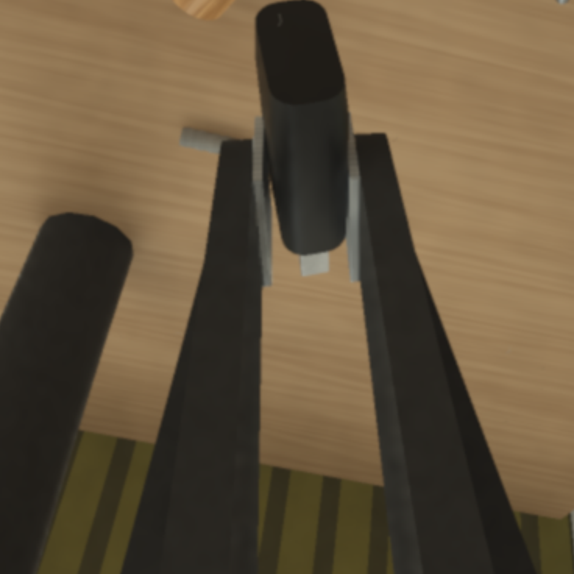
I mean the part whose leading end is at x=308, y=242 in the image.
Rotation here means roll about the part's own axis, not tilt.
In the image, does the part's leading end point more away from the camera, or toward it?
Away
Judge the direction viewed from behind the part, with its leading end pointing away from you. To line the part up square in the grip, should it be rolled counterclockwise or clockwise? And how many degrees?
8.1° clockwise
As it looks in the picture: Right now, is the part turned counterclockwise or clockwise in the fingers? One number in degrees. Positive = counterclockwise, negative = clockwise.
8.1
